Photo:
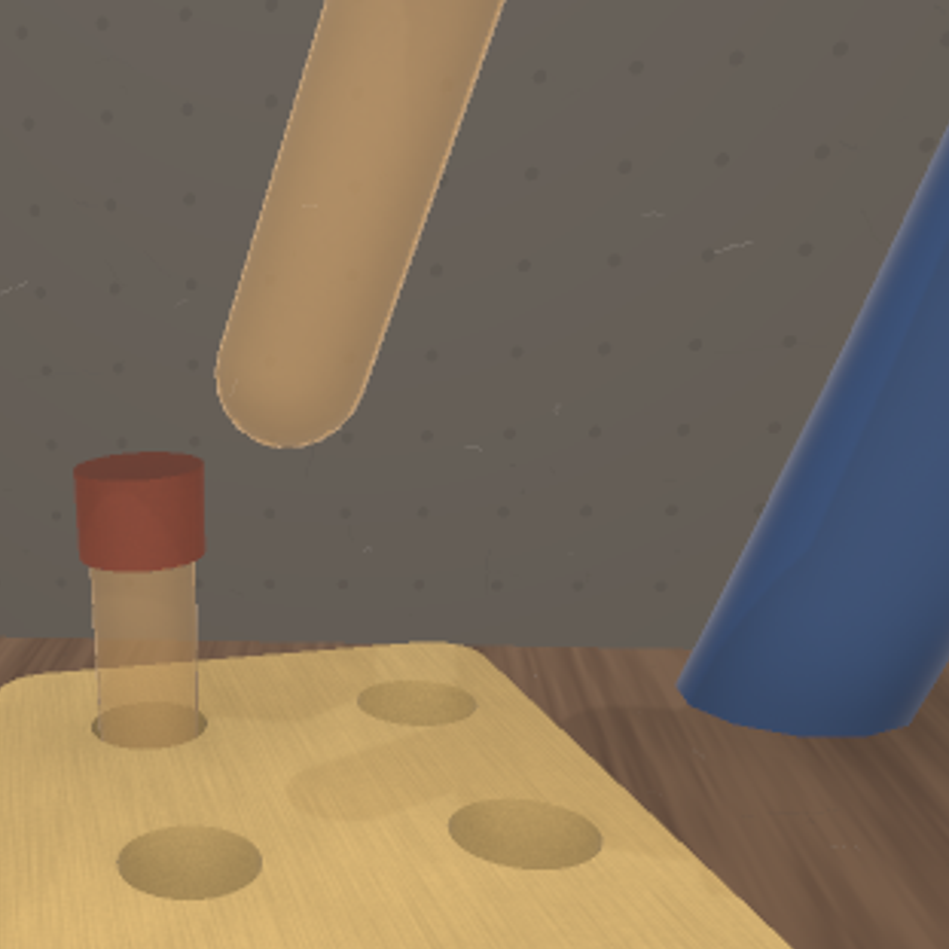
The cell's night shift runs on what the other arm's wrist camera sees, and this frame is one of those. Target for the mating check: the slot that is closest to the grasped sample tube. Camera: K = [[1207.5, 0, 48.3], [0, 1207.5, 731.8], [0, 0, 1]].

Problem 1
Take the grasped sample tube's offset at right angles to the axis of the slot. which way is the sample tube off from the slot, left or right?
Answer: right

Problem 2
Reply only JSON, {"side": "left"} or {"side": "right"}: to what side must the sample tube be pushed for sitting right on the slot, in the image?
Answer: {"side": "left"}

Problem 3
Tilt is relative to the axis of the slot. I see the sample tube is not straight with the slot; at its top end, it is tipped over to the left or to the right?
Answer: It is tipped to the right.

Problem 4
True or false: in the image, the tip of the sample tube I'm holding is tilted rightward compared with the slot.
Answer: False
